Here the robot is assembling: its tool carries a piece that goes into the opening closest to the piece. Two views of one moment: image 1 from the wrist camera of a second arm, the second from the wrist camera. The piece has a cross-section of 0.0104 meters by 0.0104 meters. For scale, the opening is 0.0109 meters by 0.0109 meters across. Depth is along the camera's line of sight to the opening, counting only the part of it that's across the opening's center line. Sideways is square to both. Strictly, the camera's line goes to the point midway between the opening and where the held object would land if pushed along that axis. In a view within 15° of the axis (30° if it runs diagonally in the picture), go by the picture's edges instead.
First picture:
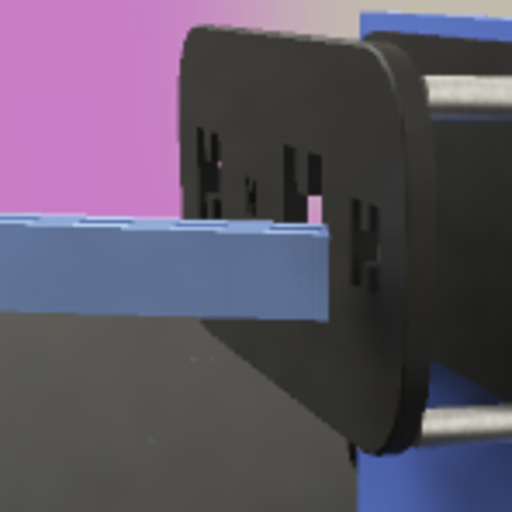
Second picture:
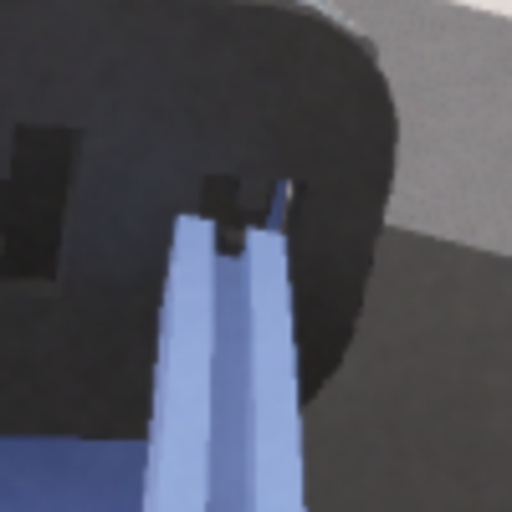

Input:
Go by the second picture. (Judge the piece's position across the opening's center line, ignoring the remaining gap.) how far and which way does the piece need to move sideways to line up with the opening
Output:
4.5 mm right
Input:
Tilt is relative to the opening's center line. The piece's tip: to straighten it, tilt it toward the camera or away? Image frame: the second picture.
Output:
Toward, by 10°.
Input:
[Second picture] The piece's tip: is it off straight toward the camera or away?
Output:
Away, by 10°.
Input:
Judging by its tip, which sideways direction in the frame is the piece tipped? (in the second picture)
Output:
Right
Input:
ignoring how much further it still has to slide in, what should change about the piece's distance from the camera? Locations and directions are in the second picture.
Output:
make it closer
